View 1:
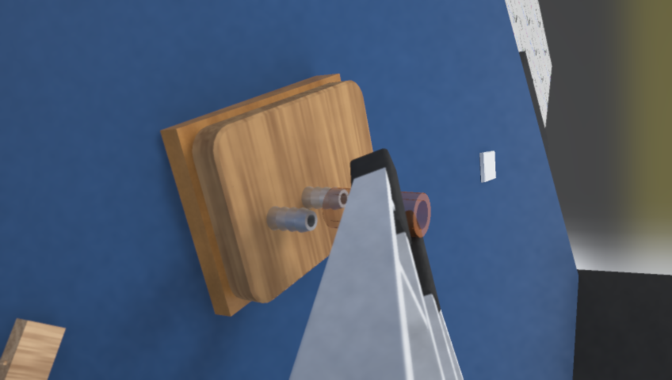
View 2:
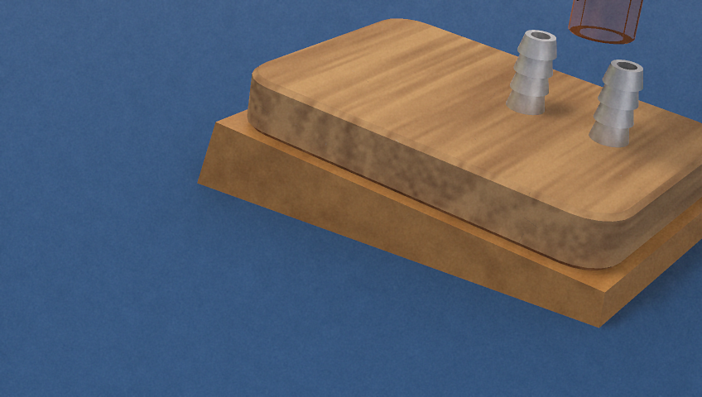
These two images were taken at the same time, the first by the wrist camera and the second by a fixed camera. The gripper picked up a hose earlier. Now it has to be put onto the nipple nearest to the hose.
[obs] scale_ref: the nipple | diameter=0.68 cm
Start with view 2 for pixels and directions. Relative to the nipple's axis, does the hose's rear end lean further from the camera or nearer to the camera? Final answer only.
Further
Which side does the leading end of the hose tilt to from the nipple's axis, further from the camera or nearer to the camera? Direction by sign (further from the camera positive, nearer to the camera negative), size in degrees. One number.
-4
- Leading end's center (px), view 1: (332, 207)
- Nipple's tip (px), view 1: (311, 220)
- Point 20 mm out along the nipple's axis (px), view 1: (375, 225)
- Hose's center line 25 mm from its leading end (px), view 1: (420, 214)
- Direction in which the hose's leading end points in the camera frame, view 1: [-0.85, -0.05, 0.53]
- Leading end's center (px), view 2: (601, 34)
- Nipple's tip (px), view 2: (627, 65)
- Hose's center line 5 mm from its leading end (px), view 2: (607, 4)
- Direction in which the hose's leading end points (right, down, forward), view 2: [-0.13, 0.92, 0.38]
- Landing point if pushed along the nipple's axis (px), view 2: (595, 59)
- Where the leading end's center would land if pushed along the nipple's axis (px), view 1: (320, 206)
